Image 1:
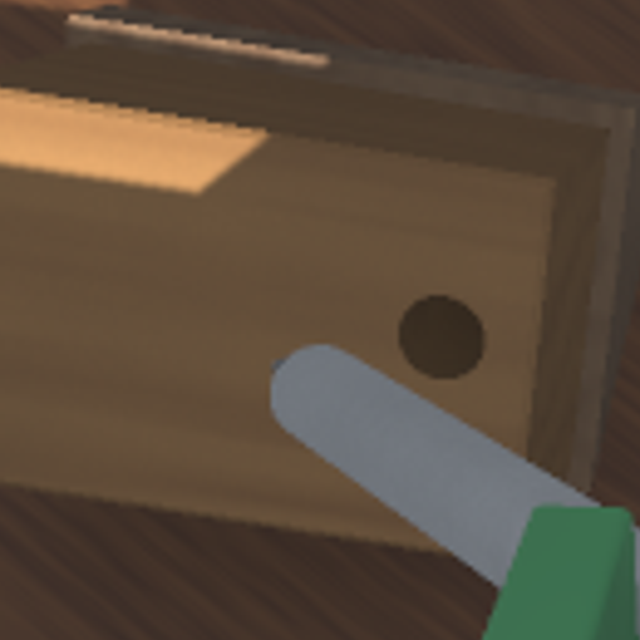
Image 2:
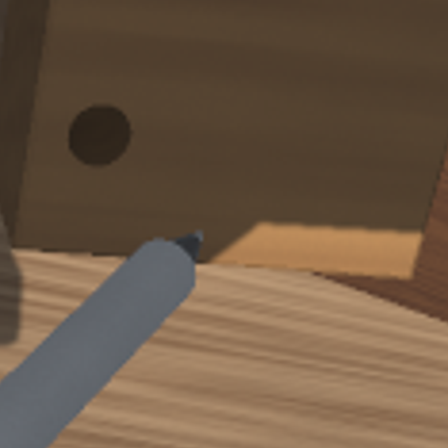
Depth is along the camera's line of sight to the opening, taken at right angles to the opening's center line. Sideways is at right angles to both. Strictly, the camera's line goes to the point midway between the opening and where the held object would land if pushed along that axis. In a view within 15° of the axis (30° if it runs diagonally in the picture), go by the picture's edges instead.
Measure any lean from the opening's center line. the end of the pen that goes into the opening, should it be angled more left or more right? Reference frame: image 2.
left
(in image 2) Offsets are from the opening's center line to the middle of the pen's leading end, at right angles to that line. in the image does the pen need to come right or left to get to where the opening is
left
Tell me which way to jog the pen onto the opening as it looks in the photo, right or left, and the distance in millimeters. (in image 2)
Left, 5.4 millimeters
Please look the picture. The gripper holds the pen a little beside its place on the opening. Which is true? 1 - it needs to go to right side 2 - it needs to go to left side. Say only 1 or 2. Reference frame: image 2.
2
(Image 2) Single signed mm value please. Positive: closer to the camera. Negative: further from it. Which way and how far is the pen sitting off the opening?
-7.5
